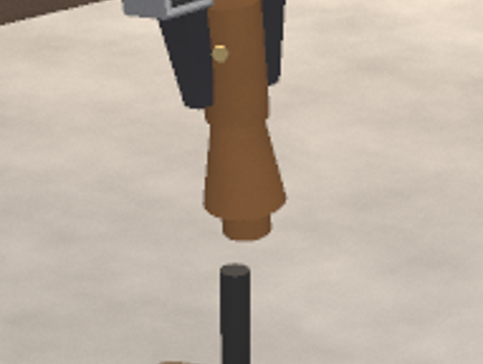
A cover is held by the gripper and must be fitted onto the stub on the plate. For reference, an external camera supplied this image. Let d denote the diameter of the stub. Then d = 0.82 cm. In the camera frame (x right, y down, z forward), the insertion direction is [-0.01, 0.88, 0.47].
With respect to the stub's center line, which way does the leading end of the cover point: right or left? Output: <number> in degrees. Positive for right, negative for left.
4
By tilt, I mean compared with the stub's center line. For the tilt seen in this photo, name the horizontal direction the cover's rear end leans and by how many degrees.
Left, 4°
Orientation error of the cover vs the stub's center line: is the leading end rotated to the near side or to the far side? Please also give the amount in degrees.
Far side, 4°
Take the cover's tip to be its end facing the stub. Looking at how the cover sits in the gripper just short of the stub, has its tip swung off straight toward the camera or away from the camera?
Its tip has swung 4° away from the camera.
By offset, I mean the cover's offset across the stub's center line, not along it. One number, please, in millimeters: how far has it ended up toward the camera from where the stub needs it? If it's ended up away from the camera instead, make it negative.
-3.9 mm
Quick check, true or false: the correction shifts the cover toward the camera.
True
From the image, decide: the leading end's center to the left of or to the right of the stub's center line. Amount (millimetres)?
Right, 3.4 mm
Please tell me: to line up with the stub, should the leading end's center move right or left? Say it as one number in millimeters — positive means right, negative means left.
-3.4
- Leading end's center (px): (247, 230)
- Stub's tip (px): (234, 269)
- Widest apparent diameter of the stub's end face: 30 px
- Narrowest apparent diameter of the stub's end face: 13 px
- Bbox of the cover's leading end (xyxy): [222, 218, 271, 242]
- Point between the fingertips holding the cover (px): (233, 96)
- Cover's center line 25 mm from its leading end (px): (240, 148)
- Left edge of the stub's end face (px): (220, 269)
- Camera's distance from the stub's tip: 54.5 cm
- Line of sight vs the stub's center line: 64°
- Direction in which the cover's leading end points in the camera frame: [0.07, 0.85, 0.53]
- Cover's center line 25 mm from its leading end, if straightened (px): (247, 145)
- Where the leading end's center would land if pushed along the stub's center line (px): (247, 263)
